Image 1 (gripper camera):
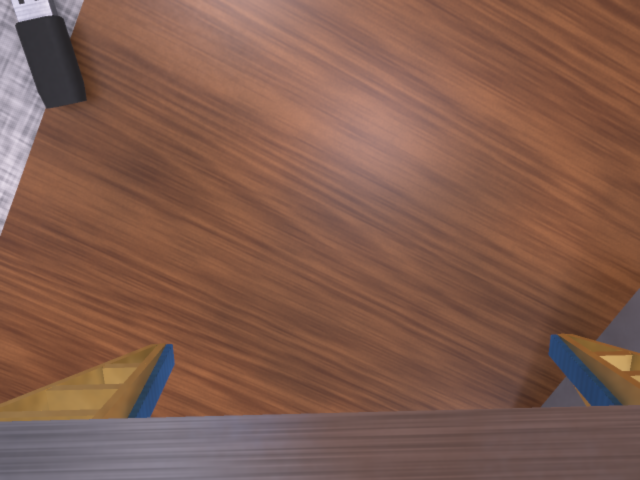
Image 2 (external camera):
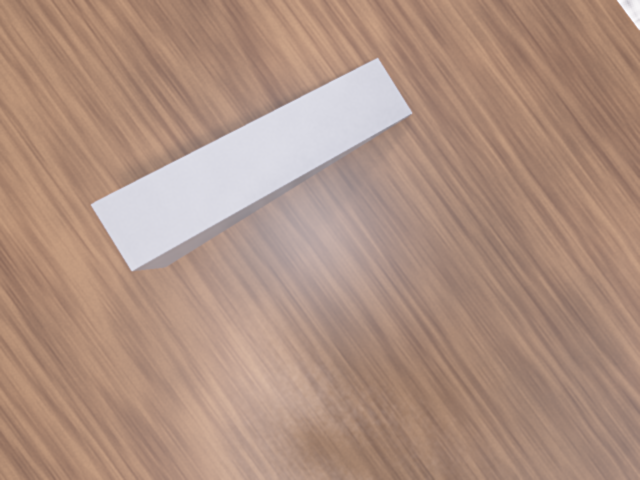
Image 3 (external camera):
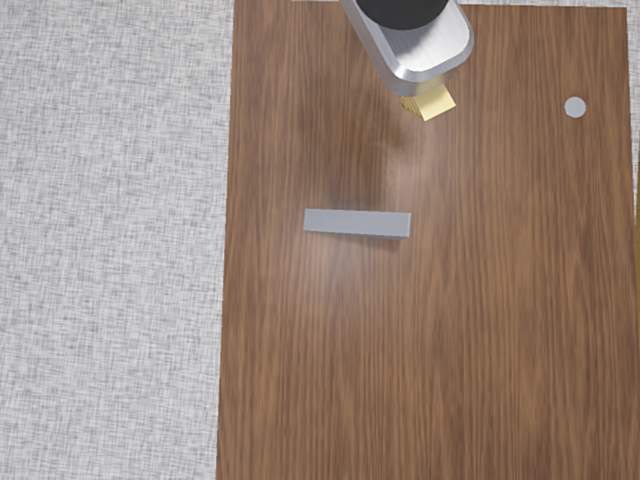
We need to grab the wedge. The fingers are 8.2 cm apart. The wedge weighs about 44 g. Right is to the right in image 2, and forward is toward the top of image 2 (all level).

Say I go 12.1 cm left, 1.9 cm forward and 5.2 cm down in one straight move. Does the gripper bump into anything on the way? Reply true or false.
false
